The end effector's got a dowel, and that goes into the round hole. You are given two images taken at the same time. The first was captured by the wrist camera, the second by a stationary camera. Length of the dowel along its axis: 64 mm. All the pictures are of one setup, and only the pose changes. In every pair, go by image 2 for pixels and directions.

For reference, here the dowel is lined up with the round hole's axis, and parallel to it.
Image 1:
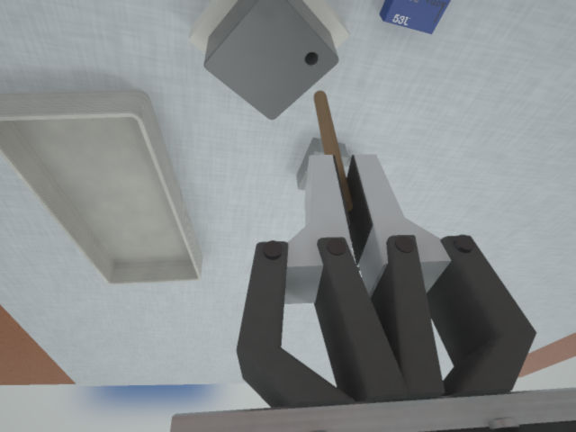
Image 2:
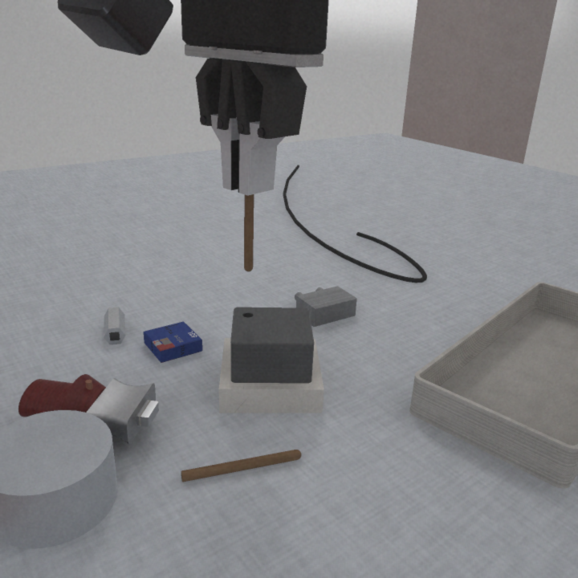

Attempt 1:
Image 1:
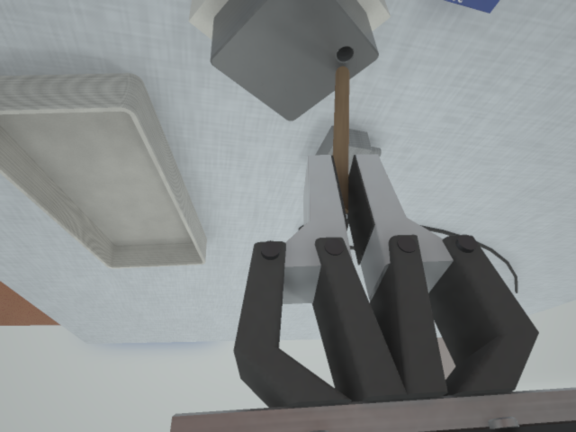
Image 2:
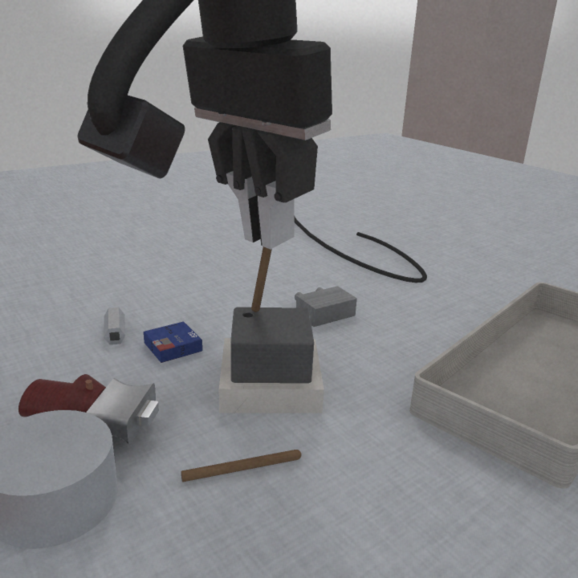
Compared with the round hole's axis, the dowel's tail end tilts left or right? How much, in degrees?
Right, 9 deg

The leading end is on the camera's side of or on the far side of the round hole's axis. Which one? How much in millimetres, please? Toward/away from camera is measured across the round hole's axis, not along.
Far side, 4 mm
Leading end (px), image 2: [254, 311]
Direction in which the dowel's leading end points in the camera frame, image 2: [-0.20, 0.88, 0.44]

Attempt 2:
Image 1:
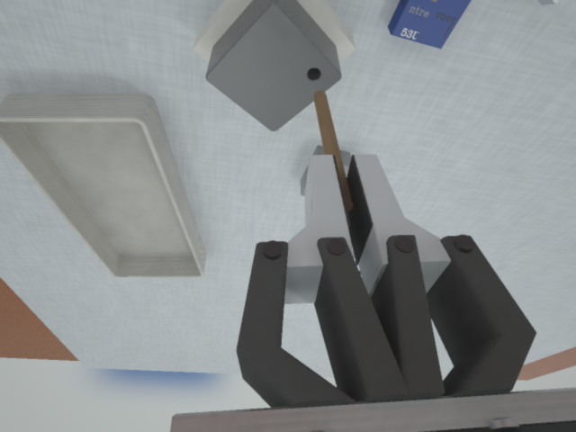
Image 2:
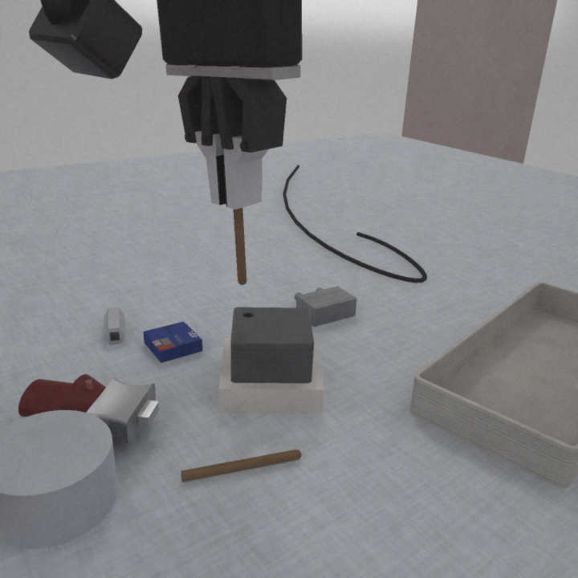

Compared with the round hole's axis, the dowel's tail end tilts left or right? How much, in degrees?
Left, 3 deg

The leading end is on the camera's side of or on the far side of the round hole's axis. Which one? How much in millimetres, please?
Camera's side, 3 mm
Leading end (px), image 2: [242, 284]
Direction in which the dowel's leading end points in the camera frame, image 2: [0.02, 0.91, 0.40]

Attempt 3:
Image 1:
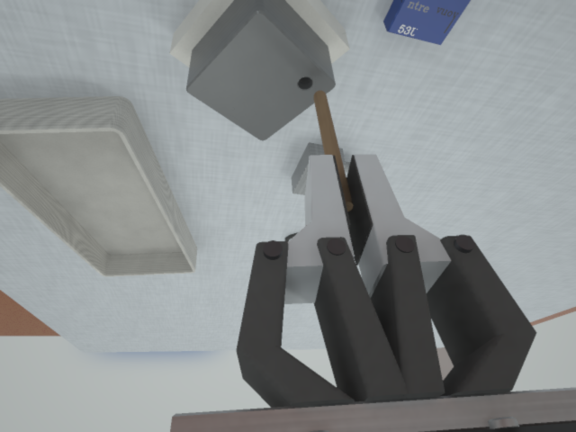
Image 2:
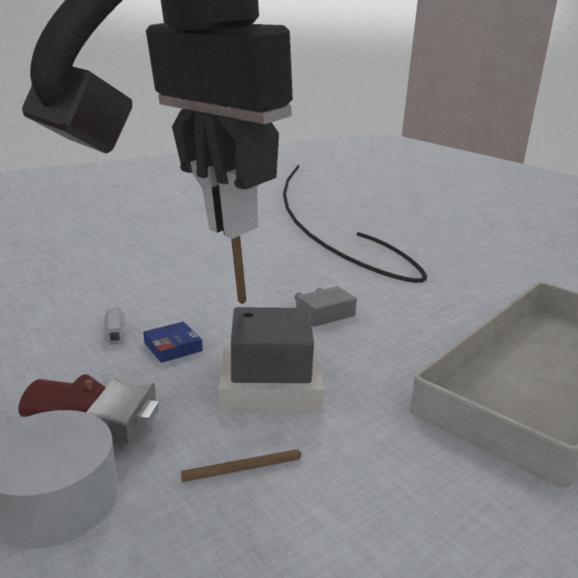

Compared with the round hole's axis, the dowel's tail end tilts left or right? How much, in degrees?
Left, 5 deg

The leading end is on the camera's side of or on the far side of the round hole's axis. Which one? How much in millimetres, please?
Far side, 4 mm
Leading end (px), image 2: [242, 303]
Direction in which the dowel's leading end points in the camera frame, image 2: [0.05, 0.87, 0.49]
